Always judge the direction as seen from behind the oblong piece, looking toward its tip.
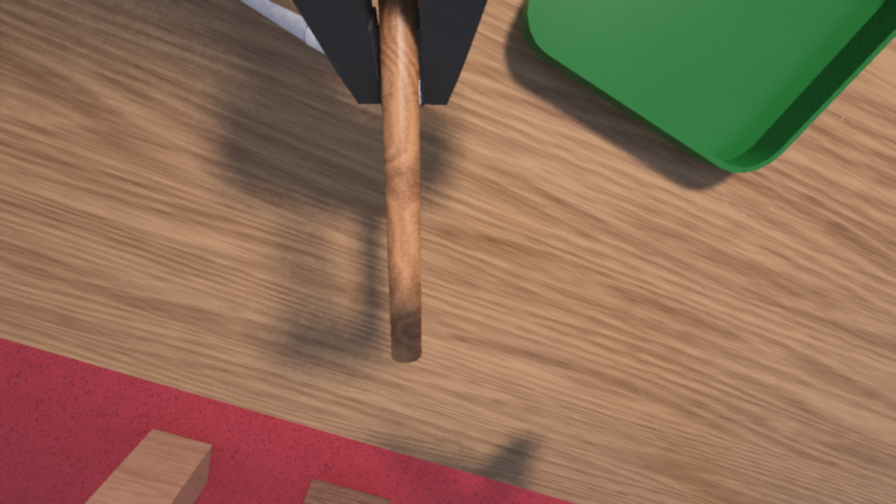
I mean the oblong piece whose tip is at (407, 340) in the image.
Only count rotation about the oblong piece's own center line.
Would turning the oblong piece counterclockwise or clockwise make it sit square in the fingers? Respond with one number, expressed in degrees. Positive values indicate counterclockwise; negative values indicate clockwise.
-4

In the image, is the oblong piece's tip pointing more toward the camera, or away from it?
Away
